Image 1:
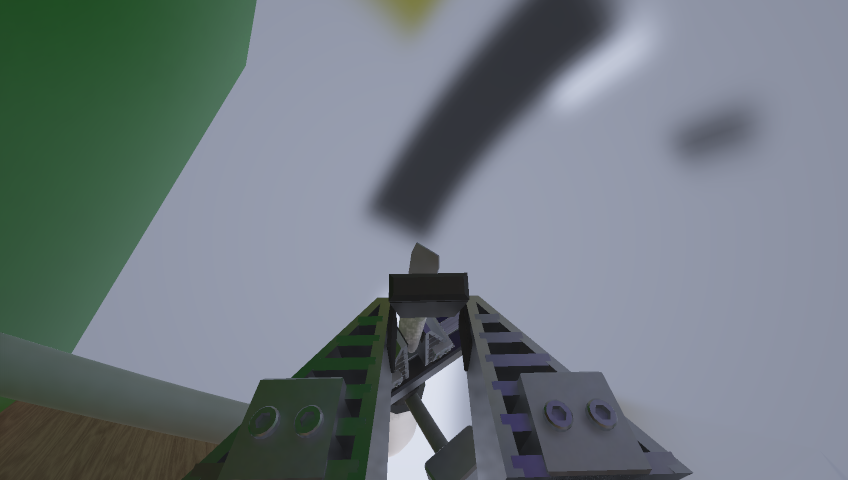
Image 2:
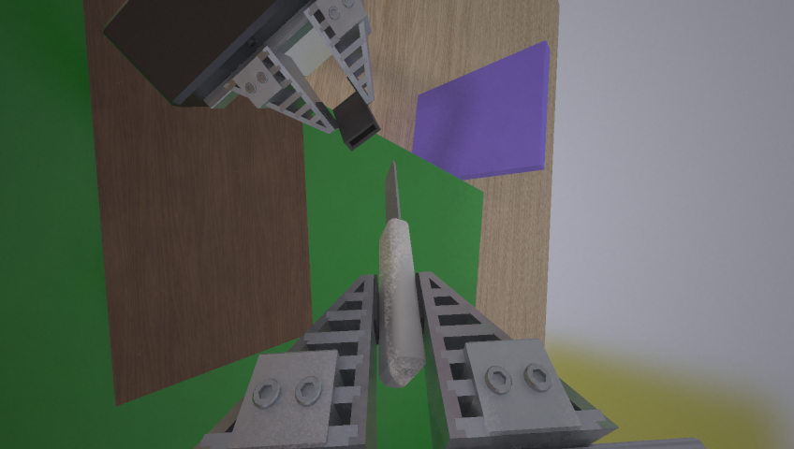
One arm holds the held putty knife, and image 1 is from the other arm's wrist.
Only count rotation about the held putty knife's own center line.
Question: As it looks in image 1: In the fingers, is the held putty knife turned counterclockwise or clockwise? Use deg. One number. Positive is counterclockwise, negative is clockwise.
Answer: 23
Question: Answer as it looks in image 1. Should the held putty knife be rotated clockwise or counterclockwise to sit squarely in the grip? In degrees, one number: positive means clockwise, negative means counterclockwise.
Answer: 23
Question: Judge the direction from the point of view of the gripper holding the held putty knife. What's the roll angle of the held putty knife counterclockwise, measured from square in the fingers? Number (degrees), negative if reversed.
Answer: -23
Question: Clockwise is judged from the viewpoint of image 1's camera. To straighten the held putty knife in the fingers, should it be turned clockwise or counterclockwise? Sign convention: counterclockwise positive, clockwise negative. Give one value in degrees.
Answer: -23
